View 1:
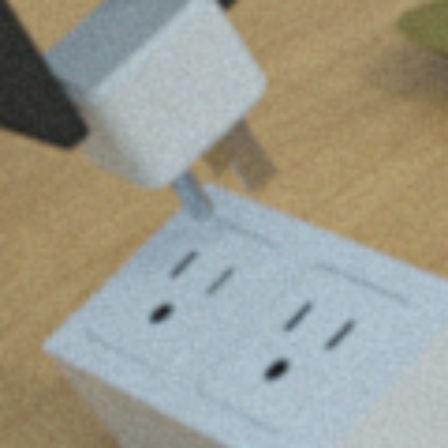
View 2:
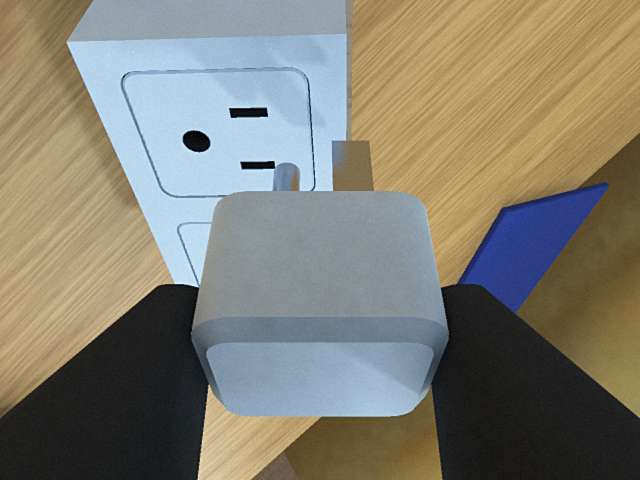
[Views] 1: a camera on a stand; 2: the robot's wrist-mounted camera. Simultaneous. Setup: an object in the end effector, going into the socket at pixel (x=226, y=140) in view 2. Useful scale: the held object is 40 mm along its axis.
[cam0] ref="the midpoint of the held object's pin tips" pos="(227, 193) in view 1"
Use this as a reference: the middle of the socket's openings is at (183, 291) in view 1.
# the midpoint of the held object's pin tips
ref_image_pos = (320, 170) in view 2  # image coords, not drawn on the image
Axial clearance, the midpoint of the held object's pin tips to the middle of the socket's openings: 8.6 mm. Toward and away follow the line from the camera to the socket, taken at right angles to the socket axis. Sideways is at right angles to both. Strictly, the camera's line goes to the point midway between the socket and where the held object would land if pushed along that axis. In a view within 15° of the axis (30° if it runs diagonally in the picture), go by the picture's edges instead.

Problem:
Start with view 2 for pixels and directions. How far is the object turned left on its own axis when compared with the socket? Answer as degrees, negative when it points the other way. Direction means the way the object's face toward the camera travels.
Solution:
-2

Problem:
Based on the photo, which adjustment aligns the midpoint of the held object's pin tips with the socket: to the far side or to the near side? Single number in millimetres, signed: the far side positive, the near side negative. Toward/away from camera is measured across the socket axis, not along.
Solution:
3.3

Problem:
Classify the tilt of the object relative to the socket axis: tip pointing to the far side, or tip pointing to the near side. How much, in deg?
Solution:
0 deg

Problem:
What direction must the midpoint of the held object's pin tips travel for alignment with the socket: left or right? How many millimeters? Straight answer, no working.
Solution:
left, 17.6 mm

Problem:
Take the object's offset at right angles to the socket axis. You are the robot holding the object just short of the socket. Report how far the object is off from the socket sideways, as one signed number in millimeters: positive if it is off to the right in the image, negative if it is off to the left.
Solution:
+17.6 mm

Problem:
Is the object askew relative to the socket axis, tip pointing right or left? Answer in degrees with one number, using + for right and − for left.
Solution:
-1
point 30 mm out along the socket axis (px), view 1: (98, 176)
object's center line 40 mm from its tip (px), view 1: (117, 30)
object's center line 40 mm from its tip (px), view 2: (320, 381)
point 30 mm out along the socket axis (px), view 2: (200, 266)
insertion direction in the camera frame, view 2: [0.02, -0.77, 0.64]
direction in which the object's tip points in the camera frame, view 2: [0.00, -0.77, 0.64]
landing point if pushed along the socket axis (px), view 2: (320, 140)
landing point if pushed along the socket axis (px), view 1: (249, 225)
